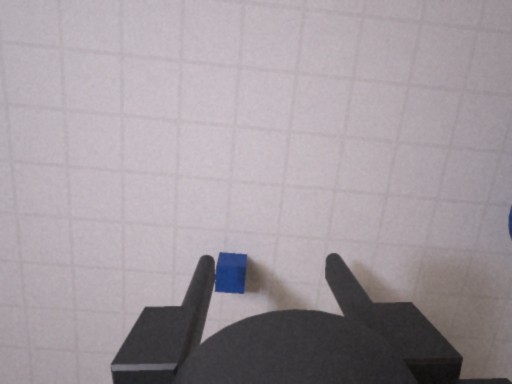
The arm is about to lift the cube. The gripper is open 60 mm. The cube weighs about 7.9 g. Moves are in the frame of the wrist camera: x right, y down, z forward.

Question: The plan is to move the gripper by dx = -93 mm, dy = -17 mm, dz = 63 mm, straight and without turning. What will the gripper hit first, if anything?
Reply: The table

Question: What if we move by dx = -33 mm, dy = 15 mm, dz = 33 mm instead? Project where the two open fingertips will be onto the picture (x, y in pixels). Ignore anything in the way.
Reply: (173, 278) and (263, 277)

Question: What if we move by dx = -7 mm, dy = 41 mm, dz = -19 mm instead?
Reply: (195, 366) and (320, 364)
